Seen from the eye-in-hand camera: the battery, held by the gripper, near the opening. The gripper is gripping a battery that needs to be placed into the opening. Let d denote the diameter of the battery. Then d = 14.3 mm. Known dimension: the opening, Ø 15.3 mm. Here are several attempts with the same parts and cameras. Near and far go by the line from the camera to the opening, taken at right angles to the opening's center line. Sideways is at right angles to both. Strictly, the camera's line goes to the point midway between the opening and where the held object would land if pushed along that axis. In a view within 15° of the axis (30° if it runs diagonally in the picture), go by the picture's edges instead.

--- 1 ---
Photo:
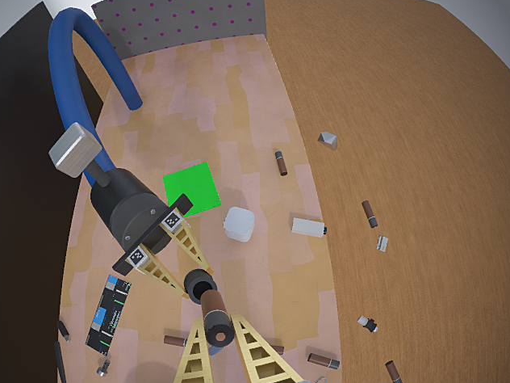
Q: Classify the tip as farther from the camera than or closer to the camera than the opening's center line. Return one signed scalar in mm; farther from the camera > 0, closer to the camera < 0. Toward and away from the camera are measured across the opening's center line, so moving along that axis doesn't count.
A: +1.5

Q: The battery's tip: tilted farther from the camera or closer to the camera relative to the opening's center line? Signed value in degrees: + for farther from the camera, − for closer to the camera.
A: -3.1

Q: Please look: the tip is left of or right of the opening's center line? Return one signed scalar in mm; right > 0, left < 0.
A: +2.0

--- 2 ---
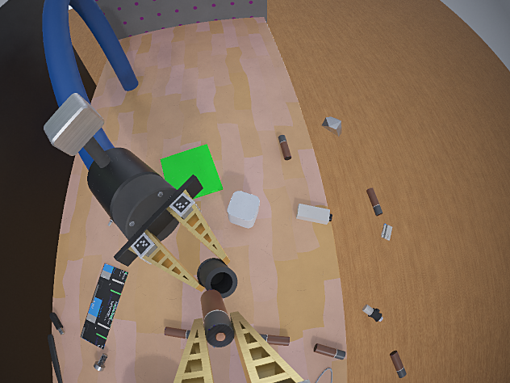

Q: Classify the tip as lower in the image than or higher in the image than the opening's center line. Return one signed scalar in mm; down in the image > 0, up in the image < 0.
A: +10.6

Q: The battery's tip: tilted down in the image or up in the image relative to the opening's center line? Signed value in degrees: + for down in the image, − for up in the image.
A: -2.8

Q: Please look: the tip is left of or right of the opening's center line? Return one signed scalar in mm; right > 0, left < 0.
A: -7.4

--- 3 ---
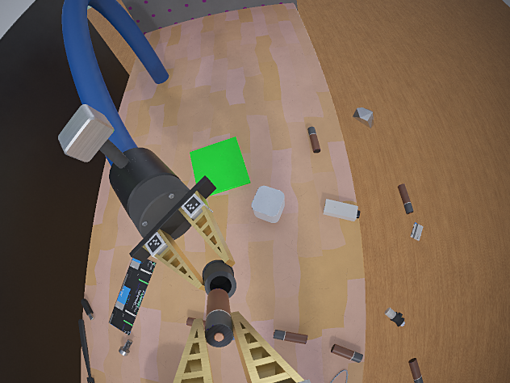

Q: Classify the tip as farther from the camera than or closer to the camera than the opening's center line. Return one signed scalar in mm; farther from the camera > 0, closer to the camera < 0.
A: +5.0

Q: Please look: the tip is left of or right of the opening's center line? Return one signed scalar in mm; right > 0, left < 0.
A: -3.3

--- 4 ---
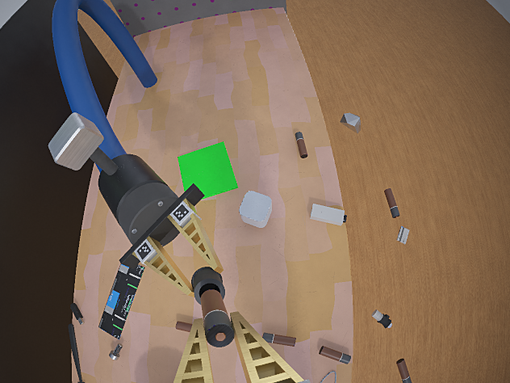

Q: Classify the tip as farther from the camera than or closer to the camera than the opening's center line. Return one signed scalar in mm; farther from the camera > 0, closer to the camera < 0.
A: 0.0

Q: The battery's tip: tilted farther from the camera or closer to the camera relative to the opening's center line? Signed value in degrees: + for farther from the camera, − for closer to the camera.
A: 0.0

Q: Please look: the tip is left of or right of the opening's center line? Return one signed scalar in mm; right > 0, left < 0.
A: 0.0

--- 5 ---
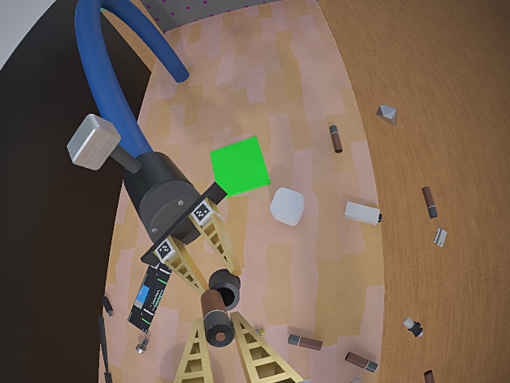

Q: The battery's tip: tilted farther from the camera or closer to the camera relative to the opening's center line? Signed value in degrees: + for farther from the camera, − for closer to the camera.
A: +2.5

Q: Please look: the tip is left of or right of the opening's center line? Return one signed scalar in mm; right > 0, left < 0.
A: -8.2

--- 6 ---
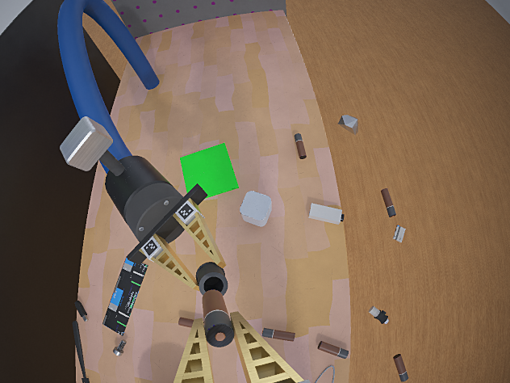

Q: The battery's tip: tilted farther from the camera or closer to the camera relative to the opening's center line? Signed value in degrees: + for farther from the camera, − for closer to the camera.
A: +0.6

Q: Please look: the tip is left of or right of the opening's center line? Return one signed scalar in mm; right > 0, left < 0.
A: -3.2

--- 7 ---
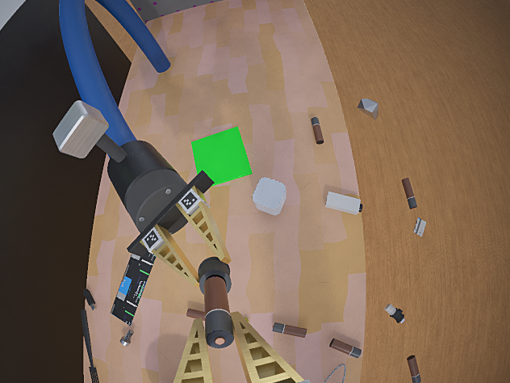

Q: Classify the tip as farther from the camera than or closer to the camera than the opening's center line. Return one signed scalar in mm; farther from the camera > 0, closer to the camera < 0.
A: -3.2

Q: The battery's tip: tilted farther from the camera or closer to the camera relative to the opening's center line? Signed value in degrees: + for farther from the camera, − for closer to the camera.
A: -11.3

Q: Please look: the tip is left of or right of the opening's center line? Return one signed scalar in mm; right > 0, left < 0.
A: -0.4

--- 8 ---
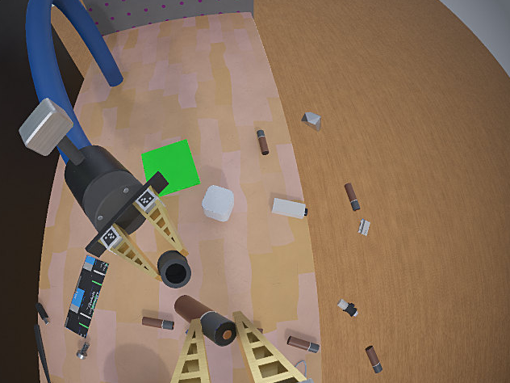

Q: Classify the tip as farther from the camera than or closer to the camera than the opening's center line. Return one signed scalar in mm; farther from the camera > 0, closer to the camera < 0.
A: +15.8
